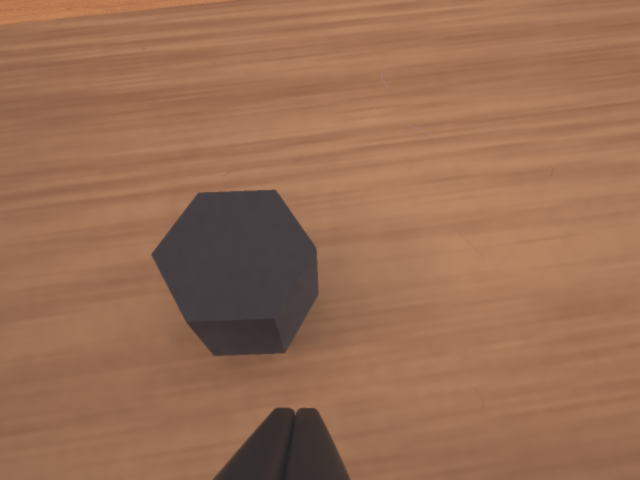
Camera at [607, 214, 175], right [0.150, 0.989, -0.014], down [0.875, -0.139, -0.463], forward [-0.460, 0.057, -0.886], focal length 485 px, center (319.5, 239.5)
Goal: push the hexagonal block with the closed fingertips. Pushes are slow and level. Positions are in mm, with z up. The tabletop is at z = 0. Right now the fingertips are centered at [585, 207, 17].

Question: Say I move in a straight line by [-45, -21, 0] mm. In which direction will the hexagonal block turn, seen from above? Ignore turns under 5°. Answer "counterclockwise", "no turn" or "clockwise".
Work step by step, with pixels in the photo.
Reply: The push goes from [295, 420] to [220, 294].
In the photo, it goes mostly up.
The center of mass is at [243, 276].
The push's line passes left of the center of mass.
Pushing up, left of the center of mass, turns it clockwise.
Answer: clockwise

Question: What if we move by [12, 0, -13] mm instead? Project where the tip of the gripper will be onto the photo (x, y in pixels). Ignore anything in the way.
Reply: [302, 464]
